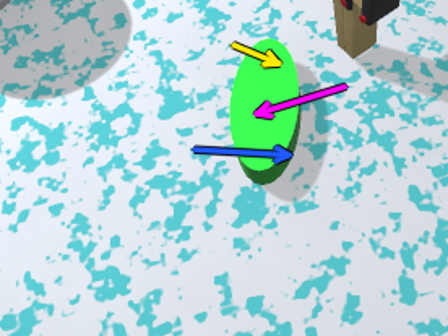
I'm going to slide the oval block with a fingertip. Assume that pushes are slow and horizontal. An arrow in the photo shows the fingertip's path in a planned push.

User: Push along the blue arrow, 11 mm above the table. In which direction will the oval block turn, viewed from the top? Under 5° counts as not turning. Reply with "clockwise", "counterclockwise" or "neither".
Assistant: counterclockwise
